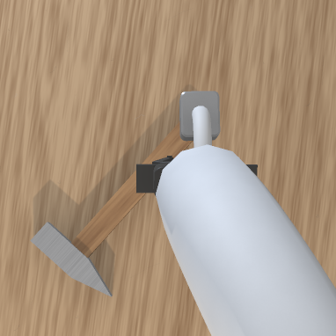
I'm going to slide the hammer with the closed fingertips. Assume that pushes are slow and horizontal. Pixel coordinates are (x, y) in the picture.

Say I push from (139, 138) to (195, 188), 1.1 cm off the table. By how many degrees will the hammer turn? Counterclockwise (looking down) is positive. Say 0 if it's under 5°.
-29
